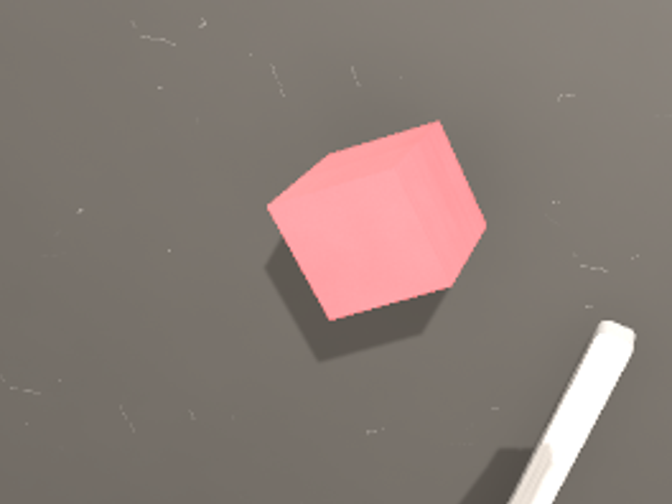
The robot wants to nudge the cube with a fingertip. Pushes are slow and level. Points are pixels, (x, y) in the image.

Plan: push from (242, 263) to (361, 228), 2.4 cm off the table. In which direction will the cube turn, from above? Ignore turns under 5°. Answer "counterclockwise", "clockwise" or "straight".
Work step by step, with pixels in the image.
In the image, it goes mostly right.
The center of mass is at (386, 216). Projected to the push's height, it's at (382, 221).
The push's line passes through the center of mass.
Pushing right, through the center of mass, slides it with almost no turn.
Answer: straight
